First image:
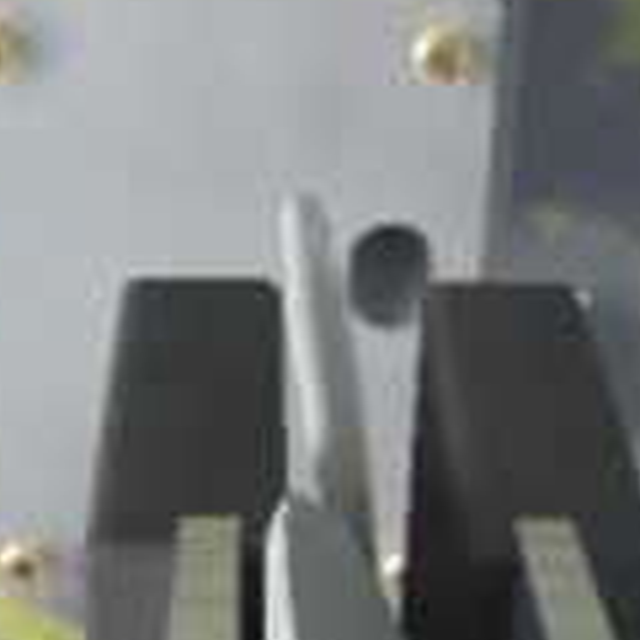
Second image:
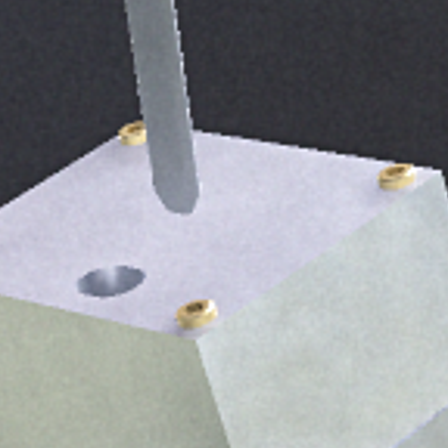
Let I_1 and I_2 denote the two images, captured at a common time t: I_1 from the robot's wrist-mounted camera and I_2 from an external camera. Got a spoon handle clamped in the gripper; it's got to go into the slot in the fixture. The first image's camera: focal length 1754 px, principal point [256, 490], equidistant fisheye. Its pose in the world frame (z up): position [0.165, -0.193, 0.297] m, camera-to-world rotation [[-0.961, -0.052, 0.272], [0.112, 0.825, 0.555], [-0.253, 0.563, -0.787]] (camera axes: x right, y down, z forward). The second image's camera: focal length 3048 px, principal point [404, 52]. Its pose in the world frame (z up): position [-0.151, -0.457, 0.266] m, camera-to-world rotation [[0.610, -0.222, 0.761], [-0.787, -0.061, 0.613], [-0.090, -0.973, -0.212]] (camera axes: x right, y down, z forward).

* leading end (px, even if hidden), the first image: [308, 223]
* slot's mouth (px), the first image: [391, 277]
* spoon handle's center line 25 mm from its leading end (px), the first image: [316, 281]
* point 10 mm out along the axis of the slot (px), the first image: [395, 321]
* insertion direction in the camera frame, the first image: [0.02, -0.58, 0.81]
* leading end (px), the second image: [180, 208]
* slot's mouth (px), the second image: [110, 281]
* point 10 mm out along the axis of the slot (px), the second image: [93, 230]
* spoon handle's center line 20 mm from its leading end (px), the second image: [165, 111]
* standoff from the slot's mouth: 10.7 mm
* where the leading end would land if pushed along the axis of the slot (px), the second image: [197, 263]
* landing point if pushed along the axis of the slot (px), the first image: [308, 179]
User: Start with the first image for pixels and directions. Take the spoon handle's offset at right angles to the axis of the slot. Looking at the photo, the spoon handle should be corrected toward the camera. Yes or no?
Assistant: No
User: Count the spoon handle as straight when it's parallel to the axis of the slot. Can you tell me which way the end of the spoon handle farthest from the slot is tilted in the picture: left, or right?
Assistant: Right
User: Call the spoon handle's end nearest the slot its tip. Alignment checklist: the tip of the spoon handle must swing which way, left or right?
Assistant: right
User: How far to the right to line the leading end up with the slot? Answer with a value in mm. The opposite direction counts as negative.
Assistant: 8.7
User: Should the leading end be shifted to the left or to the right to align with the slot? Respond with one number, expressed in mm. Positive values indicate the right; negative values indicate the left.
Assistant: 8.7
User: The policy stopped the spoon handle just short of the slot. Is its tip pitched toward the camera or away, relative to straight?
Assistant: Its tip is pitched away from the camera.
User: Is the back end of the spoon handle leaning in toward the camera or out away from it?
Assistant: toward
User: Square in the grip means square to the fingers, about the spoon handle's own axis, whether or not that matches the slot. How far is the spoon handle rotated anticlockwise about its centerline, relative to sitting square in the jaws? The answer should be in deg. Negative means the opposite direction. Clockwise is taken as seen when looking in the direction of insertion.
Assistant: 20
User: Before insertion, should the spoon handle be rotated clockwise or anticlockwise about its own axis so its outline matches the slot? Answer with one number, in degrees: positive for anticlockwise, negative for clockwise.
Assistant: -20
